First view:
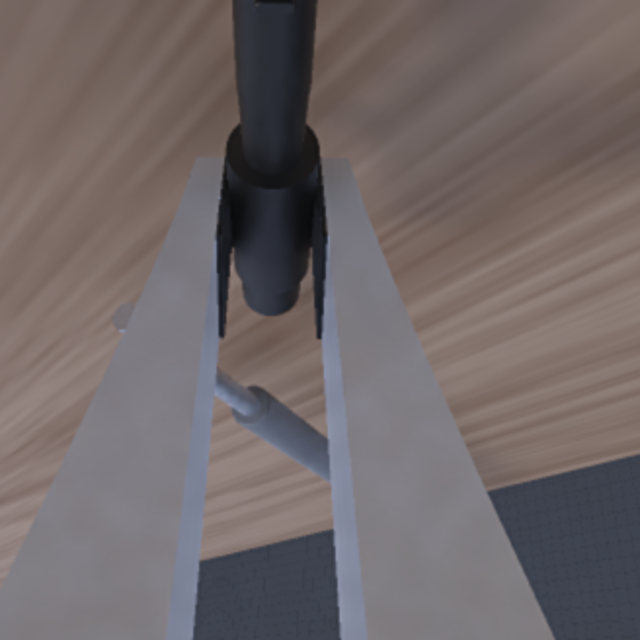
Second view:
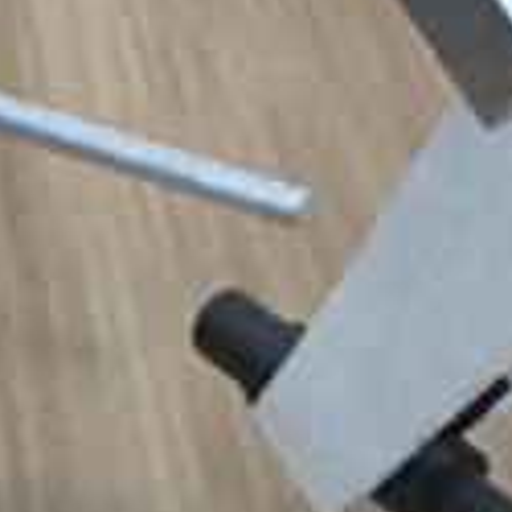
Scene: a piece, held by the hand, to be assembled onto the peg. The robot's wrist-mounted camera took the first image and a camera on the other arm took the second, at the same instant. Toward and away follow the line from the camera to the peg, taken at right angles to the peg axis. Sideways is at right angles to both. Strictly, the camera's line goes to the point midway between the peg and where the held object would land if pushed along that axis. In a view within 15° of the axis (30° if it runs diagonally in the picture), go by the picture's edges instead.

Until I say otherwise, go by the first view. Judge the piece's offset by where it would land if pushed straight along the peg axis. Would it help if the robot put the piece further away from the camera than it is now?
Yes
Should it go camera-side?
No.
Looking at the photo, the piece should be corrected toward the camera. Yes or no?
No
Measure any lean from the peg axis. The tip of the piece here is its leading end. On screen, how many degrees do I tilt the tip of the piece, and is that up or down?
15.8°, up
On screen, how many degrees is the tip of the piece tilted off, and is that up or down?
15.8°, down
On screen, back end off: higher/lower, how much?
Higher, 15.8°
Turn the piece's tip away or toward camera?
toward
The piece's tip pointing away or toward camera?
away
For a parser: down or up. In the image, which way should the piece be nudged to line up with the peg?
down
